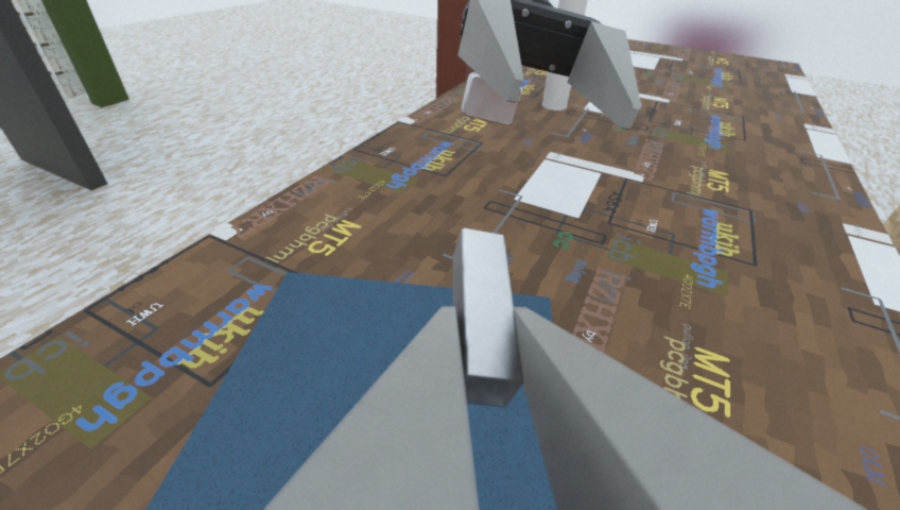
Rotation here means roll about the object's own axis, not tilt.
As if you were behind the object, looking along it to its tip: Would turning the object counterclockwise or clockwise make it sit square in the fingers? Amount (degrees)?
12 degrees counterclockwise
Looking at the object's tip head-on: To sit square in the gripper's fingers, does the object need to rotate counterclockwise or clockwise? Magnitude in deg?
12 degrees clockwise
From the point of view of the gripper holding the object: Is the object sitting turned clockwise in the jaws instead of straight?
yes
